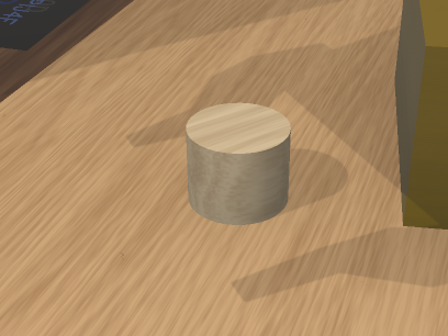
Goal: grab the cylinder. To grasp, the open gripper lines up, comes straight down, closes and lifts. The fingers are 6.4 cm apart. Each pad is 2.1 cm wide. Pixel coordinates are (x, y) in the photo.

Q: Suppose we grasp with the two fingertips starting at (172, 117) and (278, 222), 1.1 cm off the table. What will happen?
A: It's held firmly, and lifts cleanly.
